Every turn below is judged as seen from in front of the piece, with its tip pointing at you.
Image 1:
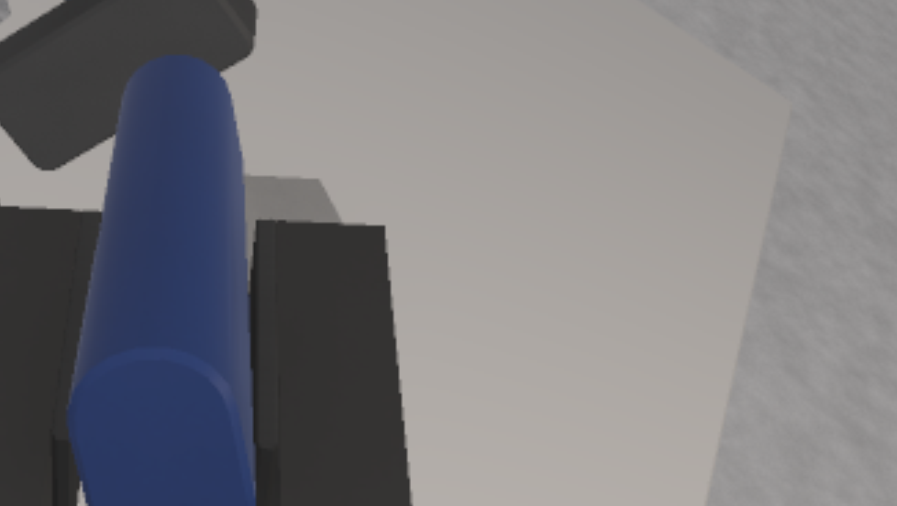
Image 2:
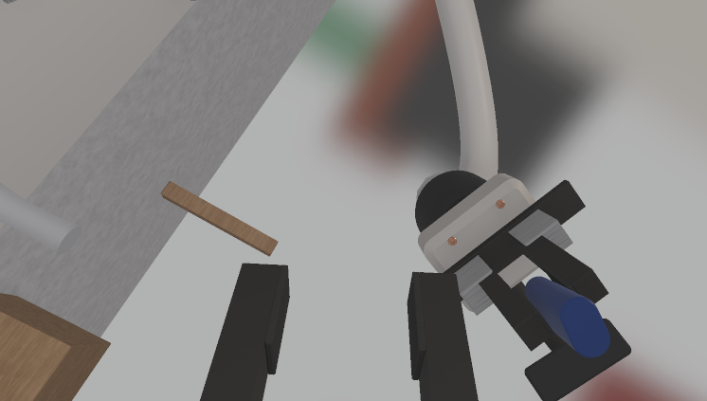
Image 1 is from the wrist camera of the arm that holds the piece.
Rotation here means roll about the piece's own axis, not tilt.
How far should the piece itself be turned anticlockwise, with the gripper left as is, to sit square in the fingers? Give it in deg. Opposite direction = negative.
13.5
